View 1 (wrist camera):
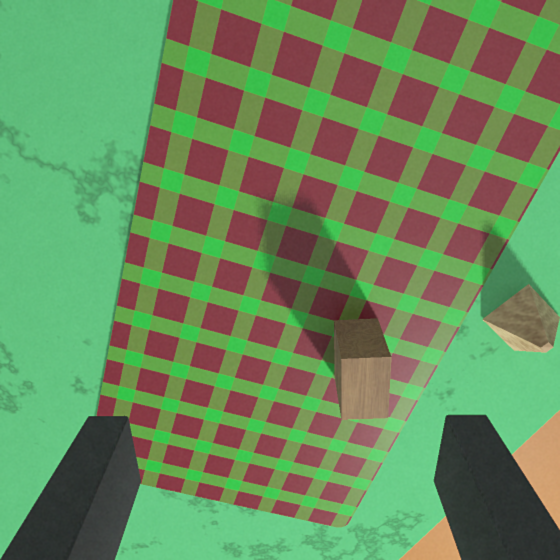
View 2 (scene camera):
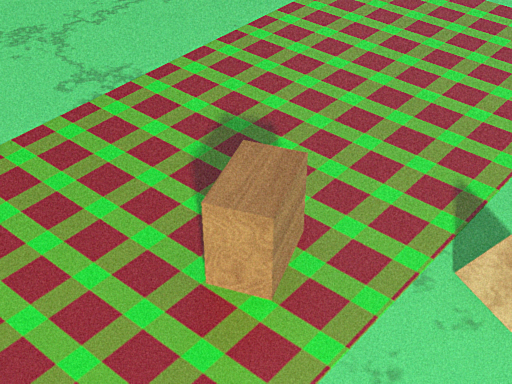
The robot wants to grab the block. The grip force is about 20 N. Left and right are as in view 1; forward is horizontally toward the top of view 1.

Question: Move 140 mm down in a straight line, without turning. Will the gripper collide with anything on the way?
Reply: No
